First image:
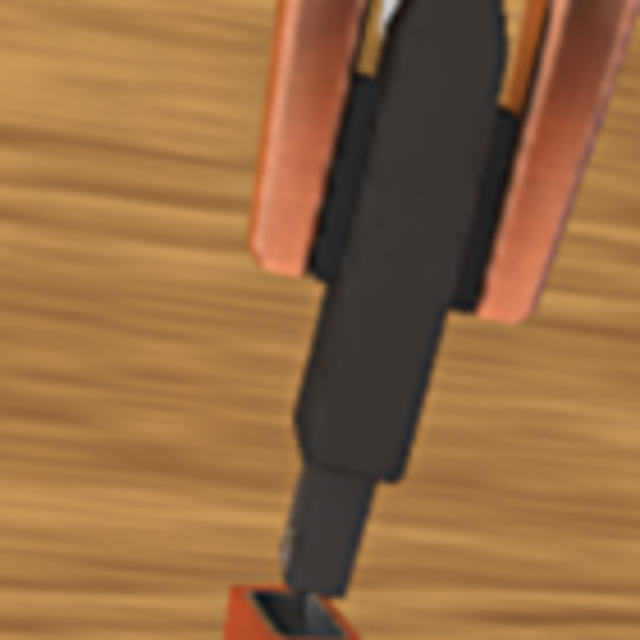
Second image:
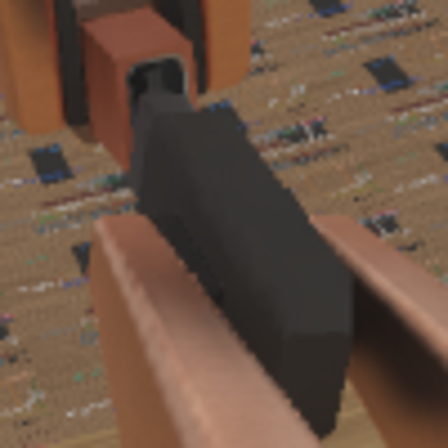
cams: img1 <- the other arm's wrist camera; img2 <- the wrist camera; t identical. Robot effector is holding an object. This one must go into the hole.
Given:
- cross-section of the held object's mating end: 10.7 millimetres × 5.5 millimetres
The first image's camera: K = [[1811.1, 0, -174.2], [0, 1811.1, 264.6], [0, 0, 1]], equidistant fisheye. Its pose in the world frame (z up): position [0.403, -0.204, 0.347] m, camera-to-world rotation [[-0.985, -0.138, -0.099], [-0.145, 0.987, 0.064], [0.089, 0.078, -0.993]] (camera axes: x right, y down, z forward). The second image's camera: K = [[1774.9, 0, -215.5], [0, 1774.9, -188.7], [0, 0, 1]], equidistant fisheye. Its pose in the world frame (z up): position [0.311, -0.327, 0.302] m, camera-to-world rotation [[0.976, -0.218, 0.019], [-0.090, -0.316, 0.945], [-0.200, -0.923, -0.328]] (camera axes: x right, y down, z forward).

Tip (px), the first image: [311, 574]
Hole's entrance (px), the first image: [295, 614]
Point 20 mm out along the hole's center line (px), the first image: [327, 385]
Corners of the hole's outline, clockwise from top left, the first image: [246, 590], [309, 592], [346, 639], [280, 638]
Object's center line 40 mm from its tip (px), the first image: [428, 114]
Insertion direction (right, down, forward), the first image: [-0.07, 0.98, 0.18]
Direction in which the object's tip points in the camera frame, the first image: [-0.19, 0.96, 0.20]
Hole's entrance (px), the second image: [160, 110]
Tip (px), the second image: [157, 141]
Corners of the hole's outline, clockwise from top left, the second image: [128, 68], [180, 55], [190, 151], [139, 164]
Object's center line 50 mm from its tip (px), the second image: [301, 372]
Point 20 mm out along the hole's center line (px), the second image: [233, 183]
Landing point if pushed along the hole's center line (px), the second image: [148, 131]
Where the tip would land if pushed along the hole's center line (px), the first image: [306, 606]

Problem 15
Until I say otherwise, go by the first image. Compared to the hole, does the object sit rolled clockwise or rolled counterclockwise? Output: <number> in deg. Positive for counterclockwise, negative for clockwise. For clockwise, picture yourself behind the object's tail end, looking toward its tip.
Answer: -13

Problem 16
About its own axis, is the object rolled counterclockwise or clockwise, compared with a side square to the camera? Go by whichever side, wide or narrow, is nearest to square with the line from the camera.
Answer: Counterclockwise

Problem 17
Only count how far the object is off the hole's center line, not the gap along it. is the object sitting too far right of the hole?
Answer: yes

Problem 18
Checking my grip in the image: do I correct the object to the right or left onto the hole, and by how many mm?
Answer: Left, 0.8 mm

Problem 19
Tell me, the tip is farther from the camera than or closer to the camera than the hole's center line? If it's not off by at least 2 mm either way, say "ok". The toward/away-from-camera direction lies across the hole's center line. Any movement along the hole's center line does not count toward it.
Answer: Farther

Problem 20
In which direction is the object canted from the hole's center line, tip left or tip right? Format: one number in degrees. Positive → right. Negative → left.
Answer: -7

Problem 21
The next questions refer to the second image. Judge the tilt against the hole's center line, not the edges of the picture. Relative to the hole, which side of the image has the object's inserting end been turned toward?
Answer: Right

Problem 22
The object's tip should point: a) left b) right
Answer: a

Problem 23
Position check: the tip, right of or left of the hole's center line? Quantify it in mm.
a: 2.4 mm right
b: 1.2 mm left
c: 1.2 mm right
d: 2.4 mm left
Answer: b

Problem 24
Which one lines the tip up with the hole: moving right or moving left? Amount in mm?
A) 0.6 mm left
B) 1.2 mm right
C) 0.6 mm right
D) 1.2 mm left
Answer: B
